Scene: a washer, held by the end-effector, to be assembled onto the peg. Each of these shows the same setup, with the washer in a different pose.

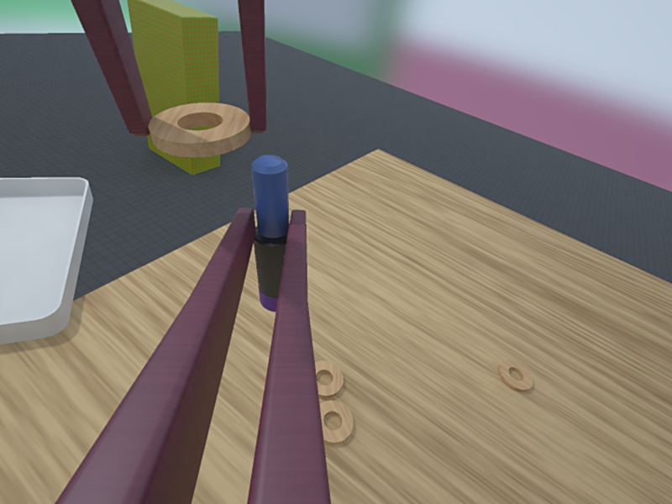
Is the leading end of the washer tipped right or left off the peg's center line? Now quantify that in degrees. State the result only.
Right, 1 degree
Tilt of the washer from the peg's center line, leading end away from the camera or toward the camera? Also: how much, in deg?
Away, 2 degrees
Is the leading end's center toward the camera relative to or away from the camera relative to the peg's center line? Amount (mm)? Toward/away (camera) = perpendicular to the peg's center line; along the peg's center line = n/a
Away, 19 mm
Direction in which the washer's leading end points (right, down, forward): [-0.05, 0.73, 0.68]

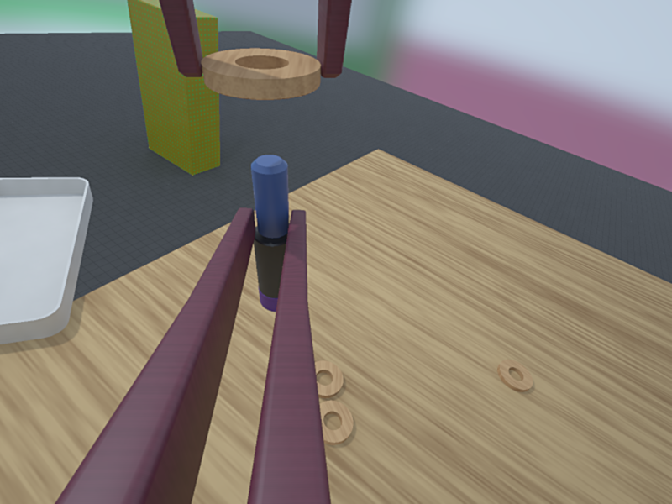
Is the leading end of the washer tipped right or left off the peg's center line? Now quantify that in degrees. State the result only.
0 degrees
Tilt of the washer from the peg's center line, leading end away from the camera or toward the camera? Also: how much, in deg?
0 degrees
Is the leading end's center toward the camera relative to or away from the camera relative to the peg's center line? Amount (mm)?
0 mm
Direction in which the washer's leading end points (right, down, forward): [-0.06, 0.75, 0.65]

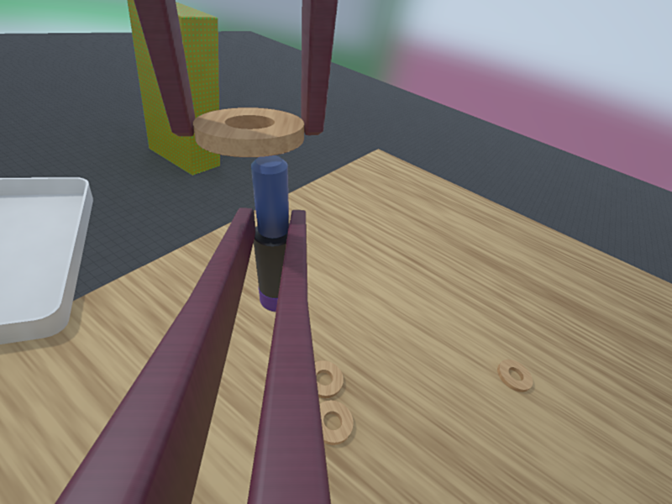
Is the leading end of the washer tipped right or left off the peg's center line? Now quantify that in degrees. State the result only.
Left, 1 degree
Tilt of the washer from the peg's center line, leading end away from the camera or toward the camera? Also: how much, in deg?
Toward, 5 degrees
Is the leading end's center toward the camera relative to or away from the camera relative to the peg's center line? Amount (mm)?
Toward, 2 mm
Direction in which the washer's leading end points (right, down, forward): [-0.06, 0.81, 0.58]

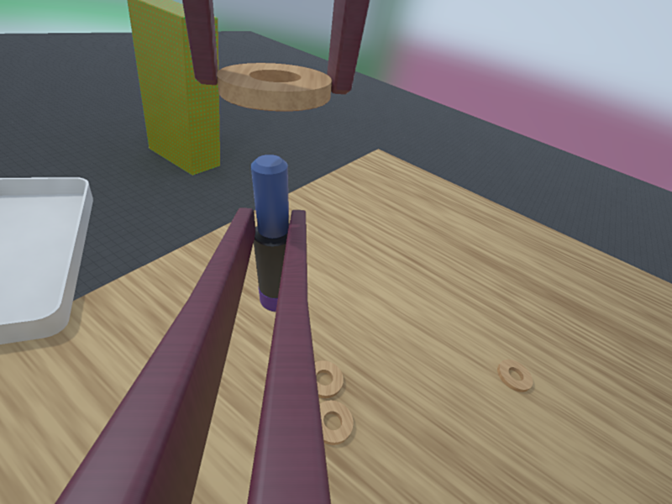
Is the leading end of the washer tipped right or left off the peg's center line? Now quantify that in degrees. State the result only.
Left, 2 degrees
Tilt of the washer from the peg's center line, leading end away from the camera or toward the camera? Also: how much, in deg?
Toward, 2 degrees
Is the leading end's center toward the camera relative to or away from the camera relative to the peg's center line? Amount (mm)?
Away, 1 mm
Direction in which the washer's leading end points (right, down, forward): [-0.08, 0.78, 0.62]

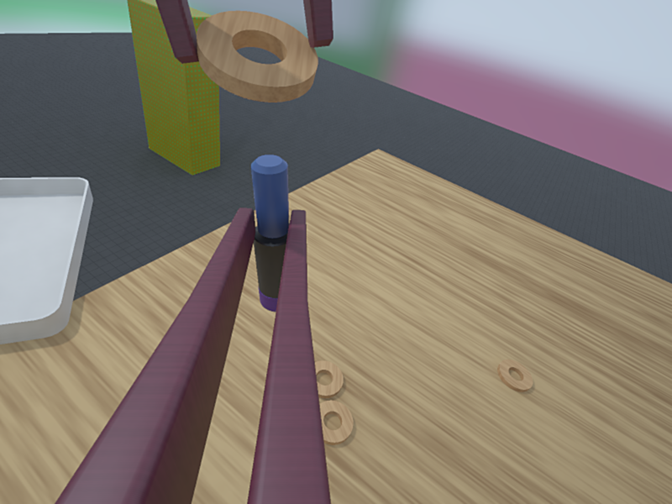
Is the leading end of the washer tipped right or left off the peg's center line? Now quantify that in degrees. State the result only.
Left, 9 degrees
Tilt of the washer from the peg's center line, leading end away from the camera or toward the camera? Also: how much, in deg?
Away, 21 degrees
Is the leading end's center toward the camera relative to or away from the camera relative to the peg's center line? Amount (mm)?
Away, 3 mm
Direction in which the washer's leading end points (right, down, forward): [-0.27, 0.48, 0.83]

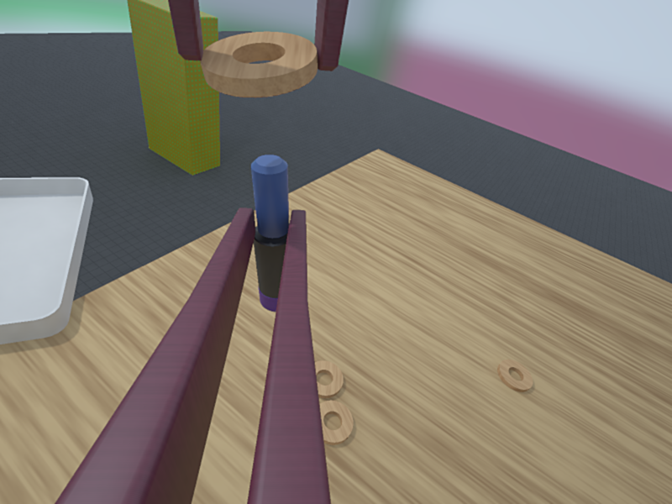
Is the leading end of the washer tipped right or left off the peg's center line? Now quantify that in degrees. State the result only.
Right, 5 degrees
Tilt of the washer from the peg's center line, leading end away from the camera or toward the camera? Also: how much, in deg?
Away, 8 degrees
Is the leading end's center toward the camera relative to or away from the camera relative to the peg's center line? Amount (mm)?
Away, 4 mm
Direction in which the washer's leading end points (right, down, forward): [0.01, 0.64, 0.76]
